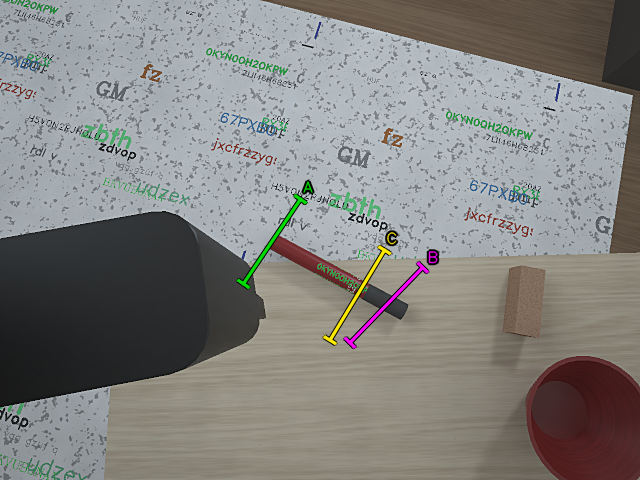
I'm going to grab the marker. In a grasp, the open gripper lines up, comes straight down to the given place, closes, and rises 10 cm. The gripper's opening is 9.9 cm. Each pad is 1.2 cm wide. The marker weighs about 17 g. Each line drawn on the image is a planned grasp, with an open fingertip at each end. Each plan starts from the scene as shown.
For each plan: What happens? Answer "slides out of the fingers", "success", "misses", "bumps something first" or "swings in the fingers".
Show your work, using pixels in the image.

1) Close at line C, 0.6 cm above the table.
Open fingertips: (329, 340) and (384, 250)
Way in: clear.
The fingers overlap it by 1.0 cm from their tips.
Width at the pads: 1.5 cm
Once gripped, the pads press on it head-on.
Weight: about 17 g
Center of mass: (337, 276), 2.7 cm horizontally from the middle of where it's gripped
The pads can hold that.
Answer: success

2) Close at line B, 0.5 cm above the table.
Open fingertips: (349, 342) and (422, 267)
Way in: clear.
The fingers overlap it by 1.1 cm from their tips.
Width at the pads: 1.9 cm
Once gripped, the pads press on it head-on.
Weight: about 17 g
Center of mass: (337, 276), 5.4 cm horizontally from the middle of where it's gripped
The pads can hold that.
Answer: success
